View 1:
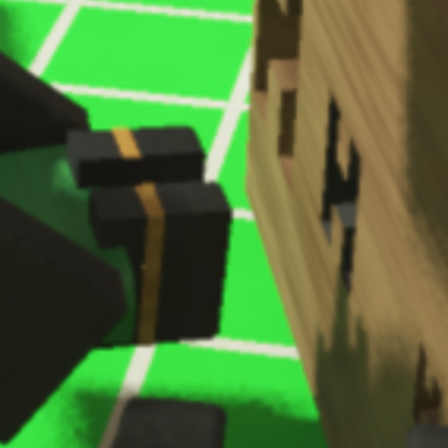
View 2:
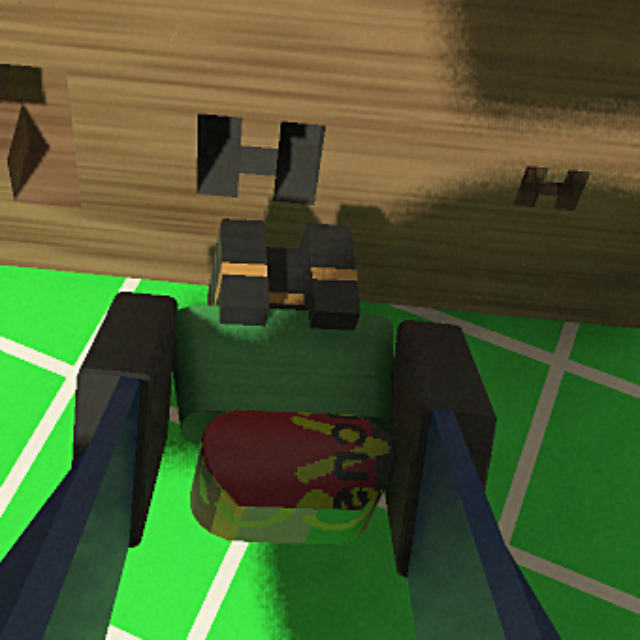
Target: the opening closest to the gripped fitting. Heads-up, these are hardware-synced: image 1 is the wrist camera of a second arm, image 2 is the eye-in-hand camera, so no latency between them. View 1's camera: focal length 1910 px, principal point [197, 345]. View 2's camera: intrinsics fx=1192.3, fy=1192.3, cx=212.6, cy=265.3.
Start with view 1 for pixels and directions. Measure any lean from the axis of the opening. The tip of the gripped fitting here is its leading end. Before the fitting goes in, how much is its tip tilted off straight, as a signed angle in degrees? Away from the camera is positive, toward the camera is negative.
+7.1°

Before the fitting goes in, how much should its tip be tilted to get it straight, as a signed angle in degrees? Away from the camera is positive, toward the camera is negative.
-7.1°

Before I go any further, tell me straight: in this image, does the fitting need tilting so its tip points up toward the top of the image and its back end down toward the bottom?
No

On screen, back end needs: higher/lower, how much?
Higher, 1.8°

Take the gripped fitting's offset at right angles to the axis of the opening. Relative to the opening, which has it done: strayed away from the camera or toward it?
toward

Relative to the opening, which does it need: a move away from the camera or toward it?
away

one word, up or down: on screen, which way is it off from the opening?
down
